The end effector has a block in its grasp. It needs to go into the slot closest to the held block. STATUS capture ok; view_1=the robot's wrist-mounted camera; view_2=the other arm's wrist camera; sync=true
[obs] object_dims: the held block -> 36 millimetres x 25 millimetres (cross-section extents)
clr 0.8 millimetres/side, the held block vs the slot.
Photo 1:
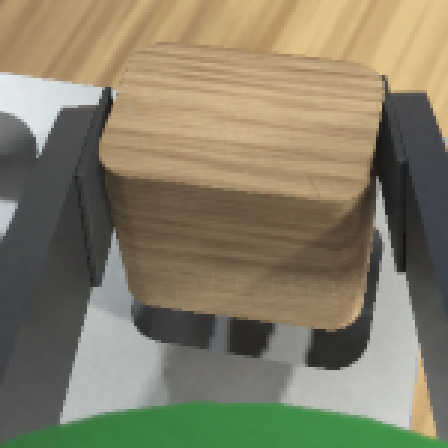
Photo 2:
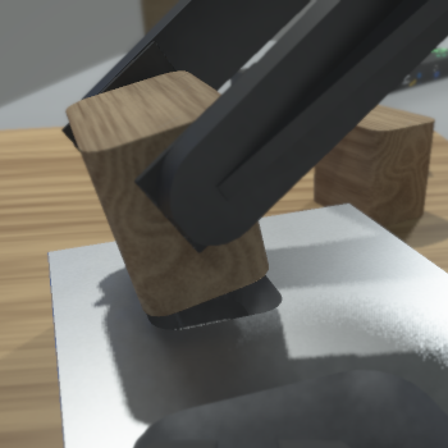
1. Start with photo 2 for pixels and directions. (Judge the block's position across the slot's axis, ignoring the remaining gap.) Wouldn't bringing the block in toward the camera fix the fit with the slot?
No

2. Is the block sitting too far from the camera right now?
No

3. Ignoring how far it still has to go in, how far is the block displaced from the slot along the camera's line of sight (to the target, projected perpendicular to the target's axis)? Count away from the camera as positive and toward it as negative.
-1.4 mm

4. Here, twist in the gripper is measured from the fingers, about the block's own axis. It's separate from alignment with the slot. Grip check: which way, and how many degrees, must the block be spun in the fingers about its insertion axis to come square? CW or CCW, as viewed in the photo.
CCW 12°

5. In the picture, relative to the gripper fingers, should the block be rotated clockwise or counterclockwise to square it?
It should be rotated counterclockwise.

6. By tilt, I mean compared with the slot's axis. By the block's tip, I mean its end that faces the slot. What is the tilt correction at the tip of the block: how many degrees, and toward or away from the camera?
4° toward the camera

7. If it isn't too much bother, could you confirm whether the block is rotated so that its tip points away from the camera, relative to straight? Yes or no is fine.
Yes

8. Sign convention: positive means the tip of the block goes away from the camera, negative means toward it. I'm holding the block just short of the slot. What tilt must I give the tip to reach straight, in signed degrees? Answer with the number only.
-4

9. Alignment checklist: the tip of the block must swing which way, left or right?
left

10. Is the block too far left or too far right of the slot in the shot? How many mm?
Left, 1.9 mm

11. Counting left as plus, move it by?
-1.9 mm
